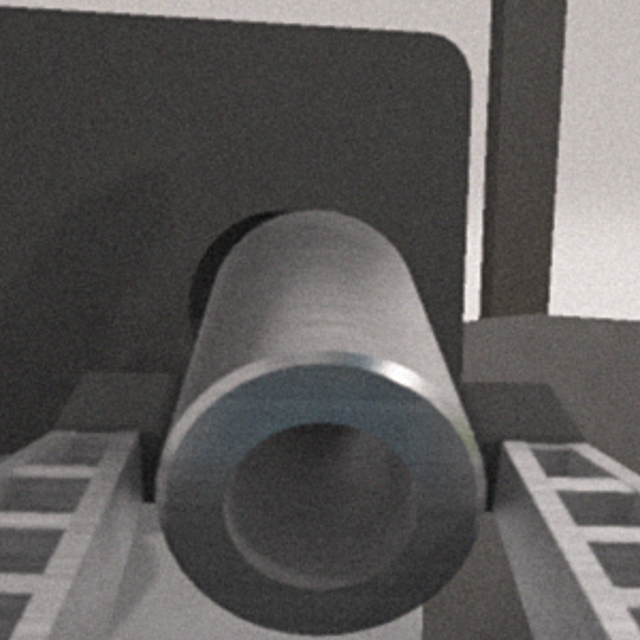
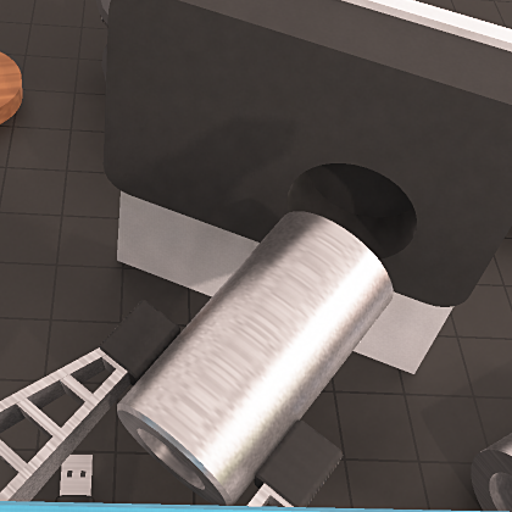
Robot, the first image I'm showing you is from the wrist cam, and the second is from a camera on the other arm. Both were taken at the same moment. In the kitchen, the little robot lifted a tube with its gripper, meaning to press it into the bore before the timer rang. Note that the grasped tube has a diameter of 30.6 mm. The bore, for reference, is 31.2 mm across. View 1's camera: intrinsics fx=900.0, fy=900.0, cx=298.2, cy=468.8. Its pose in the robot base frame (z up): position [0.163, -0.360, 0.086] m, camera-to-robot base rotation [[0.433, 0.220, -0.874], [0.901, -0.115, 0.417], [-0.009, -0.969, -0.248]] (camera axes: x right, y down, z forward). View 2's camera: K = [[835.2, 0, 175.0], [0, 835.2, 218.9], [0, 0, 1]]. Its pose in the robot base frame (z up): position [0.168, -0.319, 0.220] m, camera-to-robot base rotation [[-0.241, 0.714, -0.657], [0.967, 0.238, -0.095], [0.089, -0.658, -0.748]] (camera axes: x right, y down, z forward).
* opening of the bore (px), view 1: (281, 308)
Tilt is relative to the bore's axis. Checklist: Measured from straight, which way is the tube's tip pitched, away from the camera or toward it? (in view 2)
The tip is pitched 14° toward the camera.
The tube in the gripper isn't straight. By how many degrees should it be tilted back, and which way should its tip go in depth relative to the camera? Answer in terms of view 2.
14°, tip away from the camera
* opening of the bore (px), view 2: (350, 214)
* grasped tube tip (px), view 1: (313, 315)
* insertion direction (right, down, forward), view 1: [-0.30, -0.23, 0.93]
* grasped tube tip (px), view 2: (334, 261)
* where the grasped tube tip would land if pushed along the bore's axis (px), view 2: (351, 214)
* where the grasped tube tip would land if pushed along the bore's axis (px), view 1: (283, 307)
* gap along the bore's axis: 15.9 mm
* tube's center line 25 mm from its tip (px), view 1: (315, 378)
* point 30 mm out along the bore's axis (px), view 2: (316, 306)
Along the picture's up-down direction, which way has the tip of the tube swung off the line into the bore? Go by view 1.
Upward
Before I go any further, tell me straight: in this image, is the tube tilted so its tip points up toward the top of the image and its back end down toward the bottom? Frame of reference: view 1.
Yes
